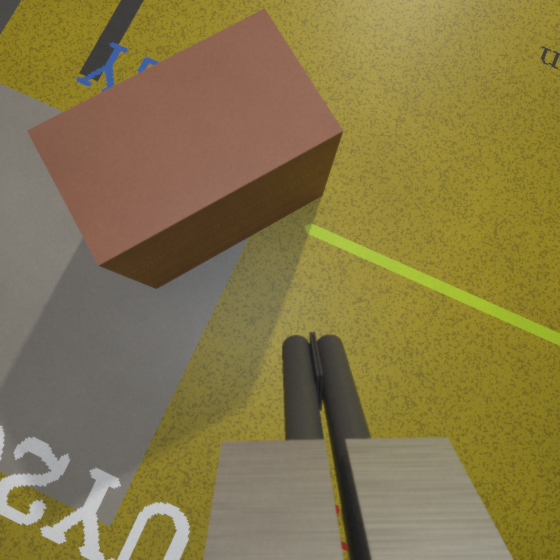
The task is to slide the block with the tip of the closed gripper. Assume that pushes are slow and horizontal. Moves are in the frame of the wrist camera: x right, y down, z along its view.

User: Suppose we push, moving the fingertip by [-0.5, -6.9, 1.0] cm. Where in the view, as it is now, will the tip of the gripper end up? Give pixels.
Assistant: [291, 112]

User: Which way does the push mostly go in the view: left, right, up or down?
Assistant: up

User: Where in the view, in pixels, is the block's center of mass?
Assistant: [202, 169]

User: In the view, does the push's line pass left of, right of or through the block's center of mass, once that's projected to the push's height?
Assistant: Right of it

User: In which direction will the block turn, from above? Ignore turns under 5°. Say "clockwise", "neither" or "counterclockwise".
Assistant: counterclockwise
